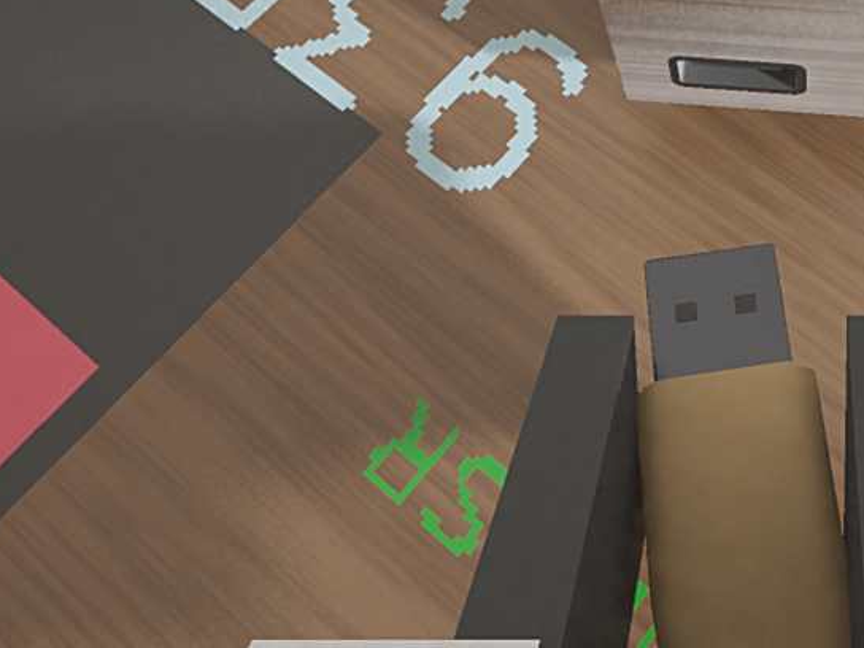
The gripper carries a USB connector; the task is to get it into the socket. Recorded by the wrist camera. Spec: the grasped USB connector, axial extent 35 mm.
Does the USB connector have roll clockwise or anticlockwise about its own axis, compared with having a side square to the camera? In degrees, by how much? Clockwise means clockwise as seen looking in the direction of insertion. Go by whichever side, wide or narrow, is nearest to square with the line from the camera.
0 degrees

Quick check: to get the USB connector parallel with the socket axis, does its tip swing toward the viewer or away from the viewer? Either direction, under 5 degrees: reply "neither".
Toward

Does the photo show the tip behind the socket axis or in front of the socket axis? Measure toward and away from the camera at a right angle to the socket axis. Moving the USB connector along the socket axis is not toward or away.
In front

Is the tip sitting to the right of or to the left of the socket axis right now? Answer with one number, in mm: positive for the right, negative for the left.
-0.5

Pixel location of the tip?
[710, 261]

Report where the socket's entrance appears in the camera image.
[738, 75]

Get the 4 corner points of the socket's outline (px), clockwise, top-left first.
[676, 60], [797, 68], [797, 90], [680, 82]

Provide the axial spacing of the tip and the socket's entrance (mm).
21.6

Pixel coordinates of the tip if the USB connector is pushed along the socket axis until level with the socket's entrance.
[735, 58]

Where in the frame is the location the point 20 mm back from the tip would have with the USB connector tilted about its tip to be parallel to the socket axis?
[682, 485]

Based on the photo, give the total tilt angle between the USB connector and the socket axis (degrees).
15
